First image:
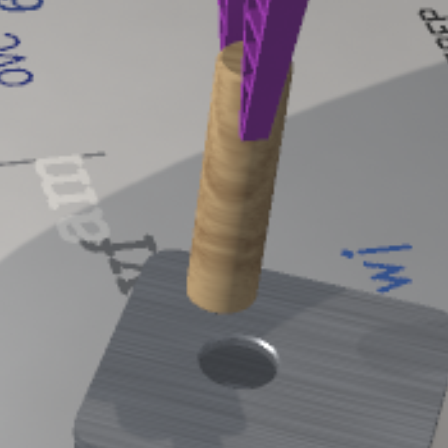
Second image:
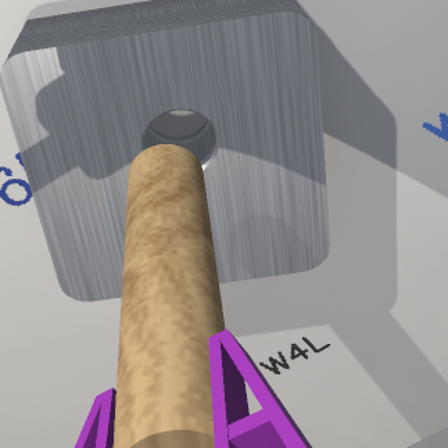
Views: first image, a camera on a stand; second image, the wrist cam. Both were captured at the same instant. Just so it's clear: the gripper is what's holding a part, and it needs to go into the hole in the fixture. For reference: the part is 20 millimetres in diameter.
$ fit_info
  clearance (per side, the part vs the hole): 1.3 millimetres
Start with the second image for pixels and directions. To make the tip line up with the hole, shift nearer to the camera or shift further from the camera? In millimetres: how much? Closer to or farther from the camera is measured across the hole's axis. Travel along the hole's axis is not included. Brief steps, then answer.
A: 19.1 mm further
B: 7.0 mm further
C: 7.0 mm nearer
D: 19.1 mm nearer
The second image: tip at (165,174), hole at (180,143)
The first image: tip at (221,293), hole at (239,361)
Let g be the gap along the axis, d the offset away from the second image's camera, and s the offset to the right in the second image
s ≈ -4.8 mm
In the second image it looks 7.7 mm out along the axis: 0.51 g + 0.86 d + 0.02 s = 7.7
In the first image it looks 18.3 mm out along the axis: 0.75 g - 0.15 d + 0.64 s = 18.3
Solving: g = 27.1 mm, d = -7.0 mm
Answer: B
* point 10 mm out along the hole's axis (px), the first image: (243,335)
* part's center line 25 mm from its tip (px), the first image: (231,224)
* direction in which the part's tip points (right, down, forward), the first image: [0.01, 0.72, 0.69]
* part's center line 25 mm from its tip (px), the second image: (168,234)
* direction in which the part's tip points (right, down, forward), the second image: [-0.03, -0.41, 0.91]
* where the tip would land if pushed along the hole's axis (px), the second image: (163,124)
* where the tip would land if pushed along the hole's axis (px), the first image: (210,364)

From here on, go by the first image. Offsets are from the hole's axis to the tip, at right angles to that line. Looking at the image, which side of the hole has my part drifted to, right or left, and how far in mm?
Left, 8.0 mm
